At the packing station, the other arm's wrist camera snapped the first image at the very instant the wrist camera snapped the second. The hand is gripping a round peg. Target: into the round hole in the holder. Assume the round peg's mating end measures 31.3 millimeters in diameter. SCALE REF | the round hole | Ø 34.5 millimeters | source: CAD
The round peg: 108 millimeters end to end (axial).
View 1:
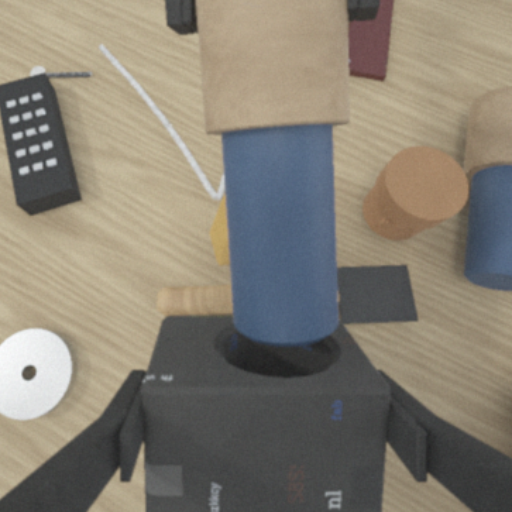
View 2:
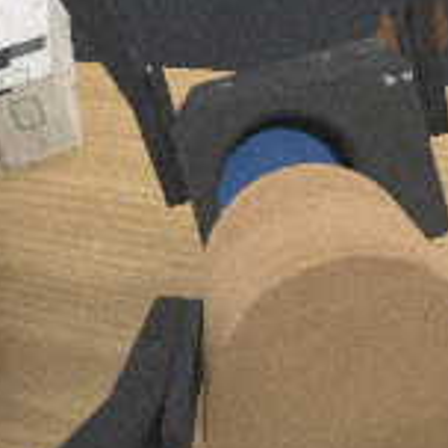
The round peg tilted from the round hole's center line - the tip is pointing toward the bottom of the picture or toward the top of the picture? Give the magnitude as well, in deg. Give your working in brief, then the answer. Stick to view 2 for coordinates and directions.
Tip at (280, 190)
50 mm back along its center line: (305, 258)
If it were straight, that would be at (287, 260)
The difference has a component of 2.1 px toward the top of the picture
At about 5.27 px/mm, that's 2.1 / 5.27 = 0.4 mm
Its back end leans asin(0.4 / 50) = 0° that way
Final answer: 0°
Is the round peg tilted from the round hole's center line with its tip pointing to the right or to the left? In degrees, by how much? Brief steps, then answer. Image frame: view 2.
Tip at (280, 190)
50 mm back along its center line: (305, 258)
If it were straight, that would be at (287, 260)
The difference has a component of 18.1 px to the right
At about 5.2 px/mm, that's 18.1 / 5.2 = 3.5 mm
Its back end leans asin(3.5 / 50) = 4° that way, so its tip points to the left
Final answer: 4° left
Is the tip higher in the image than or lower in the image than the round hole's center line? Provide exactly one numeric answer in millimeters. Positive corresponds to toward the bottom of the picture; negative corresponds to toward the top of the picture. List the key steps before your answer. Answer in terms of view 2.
Tip at (280, 190), round hole at (290, 184)
Gap along the axis ≈ 6.2 mm
Pushed straight in, it lands at (280, 184)
Its miss has a component of 0.1 px toward the top of the picture
Scale that way ≈ 3.93 px/mm
Offset = 0.1 / 3.93 = 0.0 mm
Final answer: 0.0
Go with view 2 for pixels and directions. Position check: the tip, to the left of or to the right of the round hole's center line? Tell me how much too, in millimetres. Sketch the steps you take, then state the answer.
Tip at (280, 190), round hole at (290, 184)
Gap along the axis ≈ 6.2 mm
Pushed straight in, it lands at (280, 184)
Its miss has a component of 10.4 px to the left
Scale that way ≈ 3.88 px/mm
Offset = 10.4 / 3.88 = 2.7 mm
Final answer: 2.7 mm left
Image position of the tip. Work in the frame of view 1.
(285, 325)
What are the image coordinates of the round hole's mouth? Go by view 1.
(276, 343)
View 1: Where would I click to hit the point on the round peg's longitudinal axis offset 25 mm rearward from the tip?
(281, 245)
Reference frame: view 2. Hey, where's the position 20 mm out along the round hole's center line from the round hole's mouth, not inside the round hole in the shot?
(293, 206)
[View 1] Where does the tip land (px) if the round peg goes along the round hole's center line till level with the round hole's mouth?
(284, 344)
